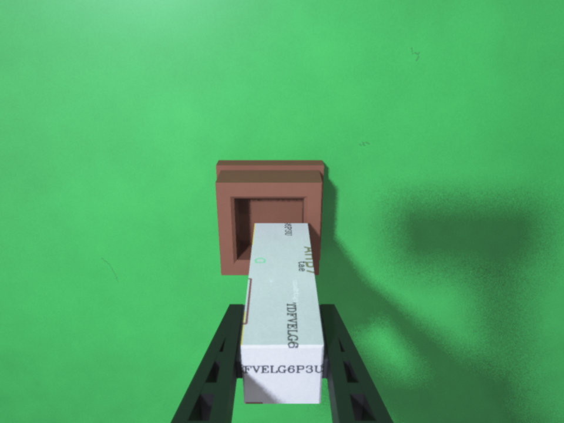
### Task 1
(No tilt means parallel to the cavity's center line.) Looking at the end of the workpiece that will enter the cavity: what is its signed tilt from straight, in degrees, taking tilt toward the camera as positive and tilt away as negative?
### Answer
3°
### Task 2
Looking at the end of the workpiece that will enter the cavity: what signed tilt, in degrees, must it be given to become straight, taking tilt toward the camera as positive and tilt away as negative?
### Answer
-3°
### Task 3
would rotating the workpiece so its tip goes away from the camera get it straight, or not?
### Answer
yes
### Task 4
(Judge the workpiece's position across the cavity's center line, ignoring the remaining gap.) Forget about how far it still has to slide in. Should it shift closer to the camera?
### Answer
Yes
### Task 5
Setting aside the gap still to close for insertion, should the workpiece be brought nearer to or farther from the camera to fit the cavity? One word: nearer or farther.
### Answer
nearer
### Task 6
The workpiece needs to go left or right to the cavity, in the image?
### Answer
Left
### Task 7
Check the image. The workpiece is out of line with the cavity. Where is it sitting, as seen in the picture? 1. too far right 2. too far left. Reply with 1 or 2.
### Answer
1
